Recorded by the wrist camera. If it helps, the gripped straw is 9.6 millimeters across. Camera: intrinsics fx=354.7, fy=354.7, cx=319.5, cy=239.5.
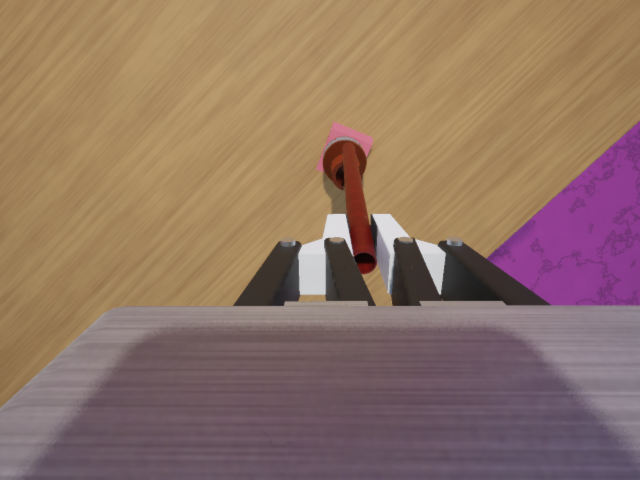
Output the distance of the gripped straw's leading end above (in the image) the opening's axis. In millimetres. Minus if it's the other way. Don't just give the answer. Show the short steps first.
Leading end at [348, 148], opening at [347, 176]
Gap along the axis ≈ 2.5 mm
Pushed straight in, it lands at [348, 148]
Its miss has a component of 27.9 px toward the top of the picture
Scale that way ≈ 1.28 px/mm
Offset = 27.9 / 1.28 = 21.8 mm
So: 21.8

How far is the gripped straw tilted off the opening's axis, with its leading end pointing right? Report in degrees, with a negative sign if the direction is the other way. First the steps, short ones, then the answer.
Leading end at [348, 148]
50 mm back along its center line: [351, 167]
If it were straight, that would be at [352, 161]
The difference has a component of 1.1 px left
At about 1.57 px/mm, that's 1.1 / 1.57 = 0.7 mm
Its tail end leans asin(0.7 / 50) = 1° that way, so its leading end points right
So: 1

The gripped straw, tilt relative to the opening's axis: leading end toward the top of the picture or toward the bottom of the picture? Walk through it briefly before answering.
Leading end at [348, 148]
50 mm back along its center line: [351, 167]
If it were straight, that would be at [352, 161]
The difference has a component of 6.4 px toward the bottom of the picture
At about 1.57 px/mm, that's 6.4 / 1.57 = 4.1 mm
Its tail end leans asin(4.1 / 50) = 5° that way, so its leading end points toward the top of the picture
So: Up

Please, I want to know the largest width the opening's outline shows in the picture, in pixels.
23 px

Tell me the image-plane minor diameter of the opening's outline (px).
22 px

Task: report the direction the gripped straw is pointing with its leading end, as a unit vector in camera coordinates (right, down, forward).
[0.04, -0.47, 0.88]

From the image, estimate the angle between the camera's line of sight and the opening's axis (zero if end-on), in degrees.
14 degrees

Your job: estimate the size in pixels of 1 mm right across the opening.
1.3
